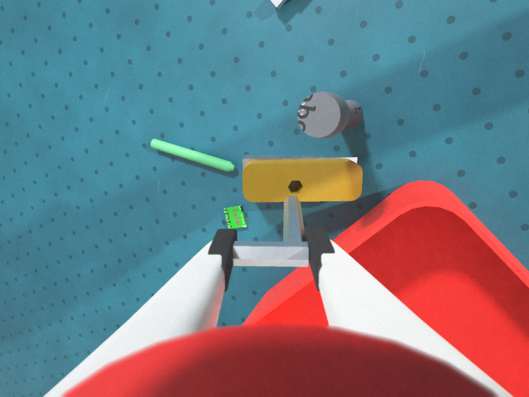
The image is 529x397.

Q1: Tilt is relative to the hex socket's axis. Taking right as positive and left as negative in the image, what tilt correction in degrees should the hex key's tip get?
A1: -2.9°
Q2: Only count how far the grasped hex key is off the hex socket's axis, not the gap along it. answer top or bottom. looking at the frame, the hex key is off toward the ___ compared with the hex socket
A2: bottom
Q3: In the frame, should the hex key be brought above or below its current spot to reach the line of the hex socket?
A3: Above
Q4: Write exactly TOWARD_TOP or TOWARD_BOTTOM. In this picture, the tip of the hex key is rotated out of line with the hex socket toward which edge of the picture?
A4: TOWARD_TOP
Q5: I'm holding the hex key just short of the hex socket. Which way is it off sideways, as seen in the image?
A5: Left.
